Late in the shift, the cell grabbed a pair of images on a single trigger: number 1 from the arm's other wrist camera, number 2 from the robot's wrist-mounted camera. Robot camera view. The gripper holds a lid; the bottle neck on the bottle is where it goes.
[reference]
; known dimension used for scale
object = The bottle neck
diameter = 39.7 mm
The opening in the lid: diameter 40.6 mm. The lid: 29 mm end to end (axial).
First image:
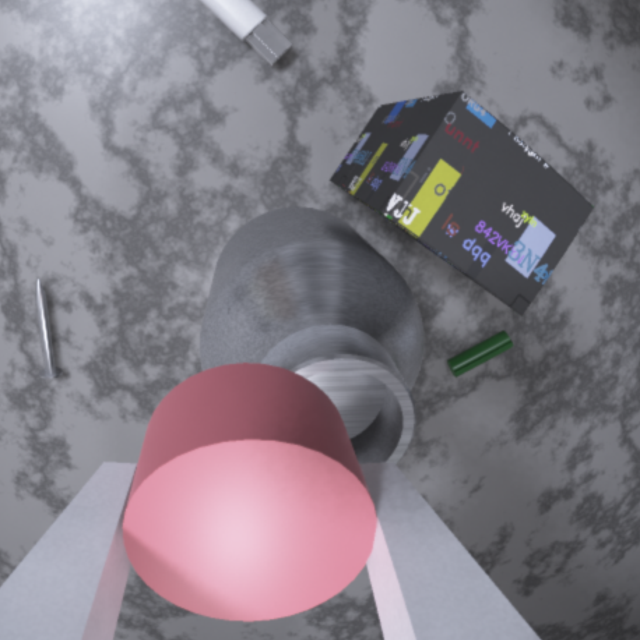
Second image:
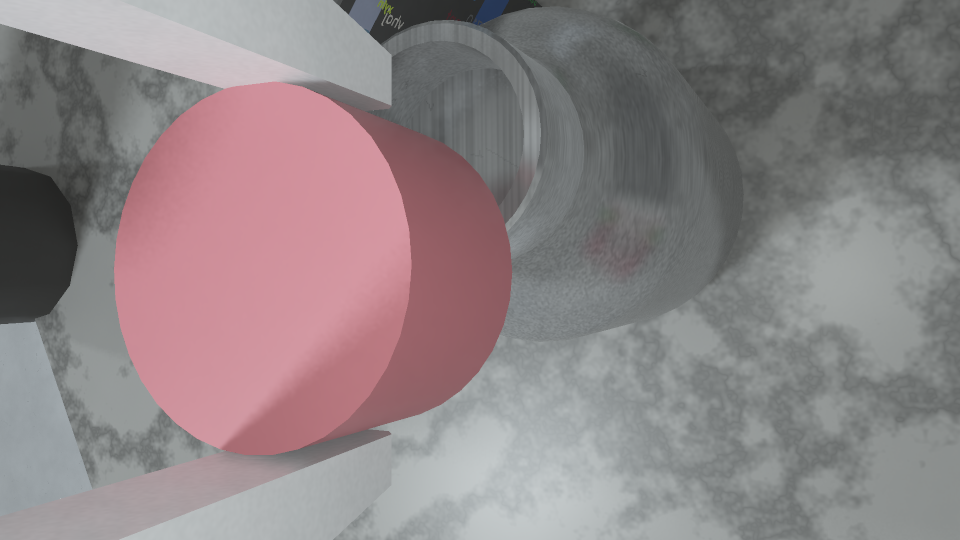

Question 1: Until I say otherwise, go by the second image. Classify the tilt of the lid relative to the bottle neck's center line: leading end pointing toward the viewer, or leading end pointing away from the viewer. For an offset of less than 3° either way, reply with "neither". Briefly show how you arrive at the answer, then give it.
If it were straight, the lid would be seen about 32° from end-on
It's seen about 32° from end-on
Its tail end leans 32 - 32 = 0°
Answer: neither
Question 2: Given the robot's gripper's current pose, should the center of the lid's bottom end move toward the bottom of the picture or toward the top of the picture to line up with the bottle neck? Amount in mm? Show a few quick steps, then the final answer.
Leading end at (378, 273), bottle neck at (430, 141)
Gap along the axis ≈ 12.2 mm
Pushed straight on, it lands at (417, 273)
Its miss has a component of 131.9 px toward the bottom of the picture
Scale that way ≈ 6.15 px/mm
Offset = 131.9 / 6.15 = 21.4 mm
Answer: Up, 21.4 mm
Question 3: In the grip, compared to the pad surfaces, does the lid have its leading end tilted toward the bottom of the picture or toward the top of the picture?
Down
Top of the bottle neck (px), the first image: (336, 431)
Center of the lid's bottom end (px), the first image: (246, 453)
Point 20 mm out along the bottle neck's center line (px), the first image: (350, 481)
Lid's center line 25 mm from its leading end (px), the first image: (249, 530)
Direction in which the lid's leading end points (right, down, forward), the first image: [-0.03, -0.26, 0.97]
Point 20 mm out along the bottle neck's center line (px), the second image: (362, 120)
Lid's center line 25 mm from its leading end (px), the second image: (268, 268)
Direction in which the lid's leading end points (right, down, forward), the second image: [0.41, 0.03, 0.91]
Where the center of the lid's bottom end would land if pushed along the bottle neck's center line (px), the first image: (246, 424)
